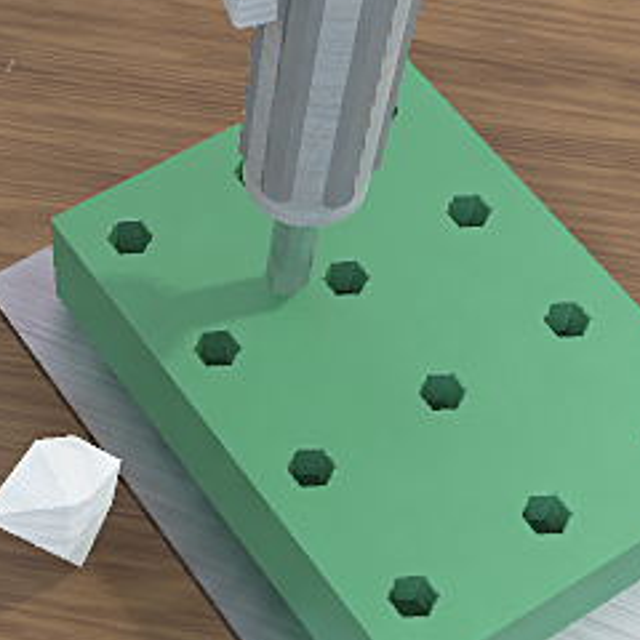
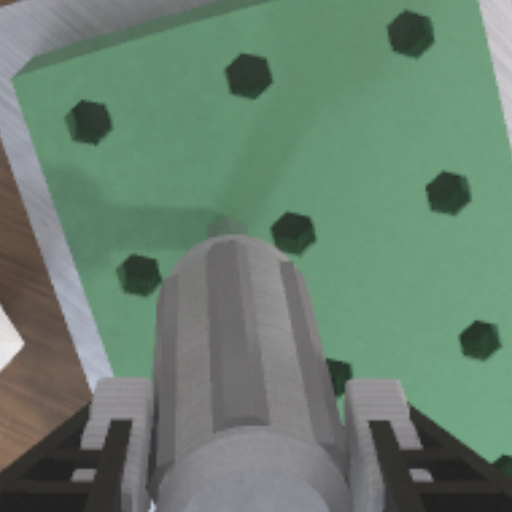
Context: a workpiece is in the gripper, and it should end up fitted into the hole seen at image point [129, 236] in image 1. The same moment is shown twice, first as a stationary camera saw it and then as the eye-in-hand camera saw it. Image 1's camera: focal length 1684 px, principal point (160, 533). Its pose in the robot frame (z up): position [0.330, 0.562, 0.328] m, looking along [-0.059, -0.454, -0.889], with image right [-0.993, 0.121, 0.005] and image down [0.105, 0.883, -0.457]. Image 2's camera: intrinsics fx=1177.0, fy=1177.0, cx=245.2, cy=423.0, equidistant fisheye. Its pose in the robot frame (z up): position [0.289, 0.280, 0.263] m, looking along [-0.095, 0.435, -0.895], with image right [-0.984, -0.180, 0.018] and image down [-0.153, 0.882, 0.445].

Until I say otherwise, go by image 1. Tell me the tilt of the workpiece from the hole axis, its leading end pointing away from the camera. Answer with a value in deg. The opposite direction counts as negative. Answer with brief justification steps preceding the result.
If it were straight, the workpiece would be seen about 36° from end-on
It's seen about 35° from end-on
Its rear end leans 36 - 35 = 1° towards the camera, so its leading end points away from the camera
=> 1

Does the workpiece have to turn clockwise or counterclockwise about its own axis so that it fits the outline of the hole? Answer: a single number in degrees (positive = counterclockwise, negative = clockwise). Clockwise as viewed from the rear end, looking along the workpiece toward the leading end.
16

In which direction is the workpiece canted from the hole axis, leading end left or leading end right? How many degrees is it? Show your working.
Leading end at (286, 280)
50 mm back along its center line: (314, 129)
If it were straight, that would be at (305, 125)
The difference has a component of 9.1 px right
At about 5.26 px/mm, that's 9.1 / 5.26 = 1.7 mm
Its rear end leans asin(1.7 / 50) = 2° that way, so its leading end points left
=> 2 degrees left

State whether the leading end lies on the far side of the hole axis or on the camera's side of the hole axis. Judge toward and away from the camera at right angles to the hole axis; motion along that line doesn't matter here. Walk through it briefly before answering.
Image 1: leading end at (286, 280), hole at (129, 236)
Image 2: leading end at (227, 235), hole at (88, 122)
Let g be the gap along the axis, d the offset away from image 1's camera, and s the offset to the right in image 1
s ≈ 34.8 mm
In image 1 it looks -10.0 mm out along the axis: 0.6 g + 0.79 d - 0.06 s = -10.0
In image 2 it looks 7.2 mm out along the axis: 0.23 g - 0.96 d - 0.16 s = 7.2
Solving: g = 3.3 mm, d = -12.5 mm
=> camera's side
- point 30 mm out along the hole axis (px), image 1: (128, 147)
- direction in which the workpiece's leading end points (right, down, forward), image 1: [-0.04, 0.44, 0.90]
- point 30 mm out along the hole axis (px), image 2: (70, 156)
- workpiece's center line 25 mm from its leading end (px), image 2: (231, 278)
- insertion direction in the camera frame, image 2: [-0.02, -0.45, 0.90]
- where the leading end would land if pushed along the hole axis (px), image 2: (227, 231)
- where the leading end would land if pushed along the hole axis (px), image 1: (285, 289)
